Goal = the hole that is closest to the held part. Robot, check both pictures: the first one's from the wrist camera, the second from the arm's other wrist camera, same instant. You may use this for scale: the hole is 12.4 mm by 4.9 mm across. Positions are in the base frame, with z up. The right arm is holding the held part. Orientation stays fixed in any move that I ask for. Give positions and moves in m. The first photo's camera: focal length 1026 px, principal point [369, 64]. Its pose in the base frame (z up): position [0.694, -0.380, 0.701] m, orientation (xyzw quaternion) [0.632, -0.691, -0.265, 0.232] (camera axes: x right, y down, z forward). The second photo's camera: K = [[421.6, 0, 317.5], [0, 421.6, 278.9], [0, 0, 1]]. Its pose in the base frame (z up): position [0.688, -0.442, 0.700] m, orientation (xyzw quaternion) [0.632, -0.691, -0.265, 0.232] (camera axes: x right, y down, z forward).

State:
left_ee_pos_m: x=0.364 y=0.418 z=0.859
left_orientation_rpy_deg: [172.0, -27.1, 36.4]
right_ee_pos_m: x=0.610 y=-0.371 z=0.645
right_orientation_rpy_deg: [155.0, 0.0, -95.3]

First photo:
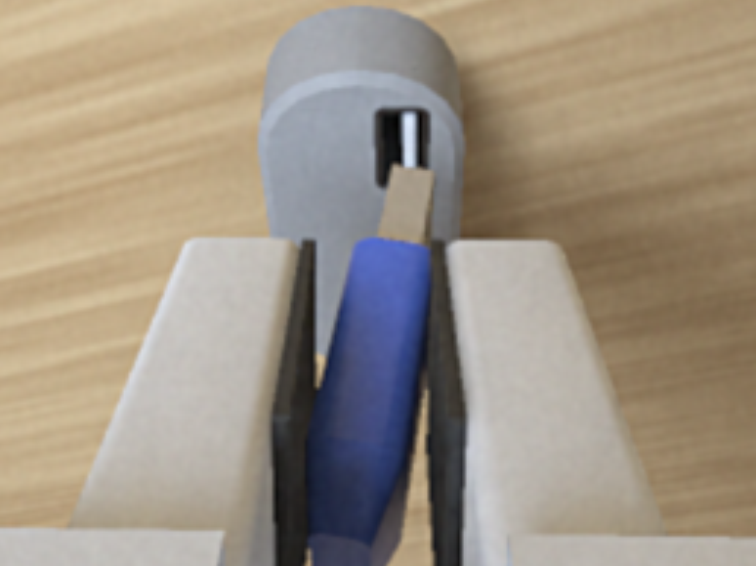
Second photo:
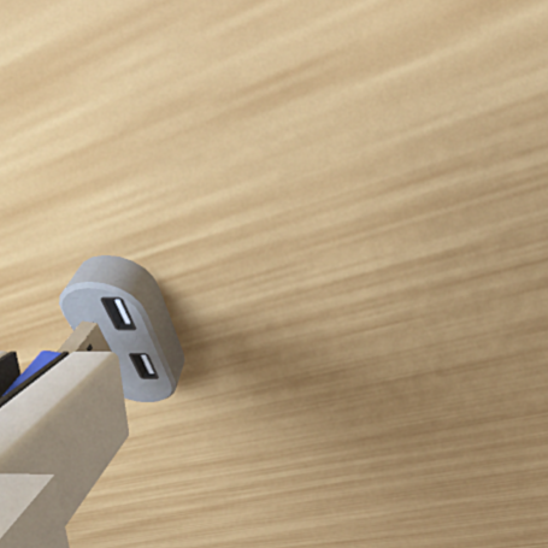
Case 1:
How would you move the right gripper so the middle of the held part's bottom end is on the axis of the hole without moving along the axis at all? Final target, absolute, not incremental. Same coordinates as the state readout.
x=0.605 y=-0.370 z=0.645
